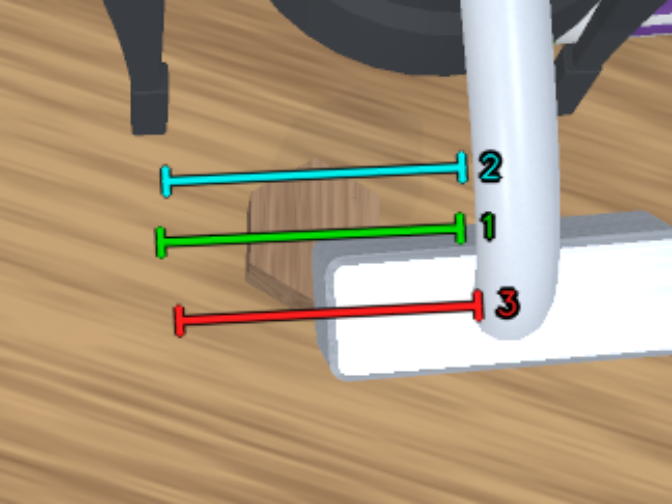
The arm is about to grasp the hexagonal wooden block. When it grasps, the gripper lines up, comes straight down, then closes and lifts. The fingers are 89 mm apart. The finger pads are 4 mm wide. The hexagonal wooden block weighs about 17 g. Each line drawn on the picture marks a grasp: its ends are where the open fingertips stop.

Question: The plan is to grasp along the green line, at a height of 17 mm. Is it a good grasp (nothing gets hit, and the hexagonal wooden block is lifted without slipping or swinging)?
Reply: Yes.
